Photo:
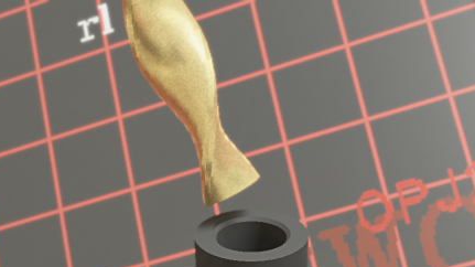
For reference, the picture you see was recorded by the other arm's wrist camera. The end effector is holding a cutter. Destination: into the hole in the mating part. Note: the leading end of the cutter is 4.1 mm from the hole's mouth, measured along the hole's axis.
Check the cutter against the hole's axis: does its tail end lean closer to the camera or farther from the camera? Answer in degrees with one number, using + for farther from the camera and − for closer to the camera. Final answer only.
8
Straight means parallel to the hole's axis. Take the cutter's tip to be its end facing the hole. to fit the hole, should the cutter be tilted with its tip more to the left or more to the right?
left
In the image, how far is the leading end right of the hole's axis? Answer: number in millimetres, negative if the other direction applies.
-2
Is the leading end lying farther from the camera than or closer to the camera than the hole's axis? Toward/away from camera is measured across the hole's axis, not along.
farther
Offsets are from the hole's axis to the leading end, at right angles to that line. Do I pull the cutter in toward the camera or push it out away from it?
Pull it in toward the camera, 4 mm.
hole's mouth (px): [251, 233]
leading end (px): [232, 190]
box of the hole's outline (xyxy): [216, 218, 286, 250]
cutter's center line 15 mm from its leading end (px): [184, 81]
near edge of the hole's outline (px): [252, 250]
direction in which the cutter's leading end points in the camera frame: [0.38, 0.85, 0.37]
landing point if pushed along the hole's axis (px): [232, 219]
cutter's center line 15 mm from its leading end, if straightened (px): [230, 75]
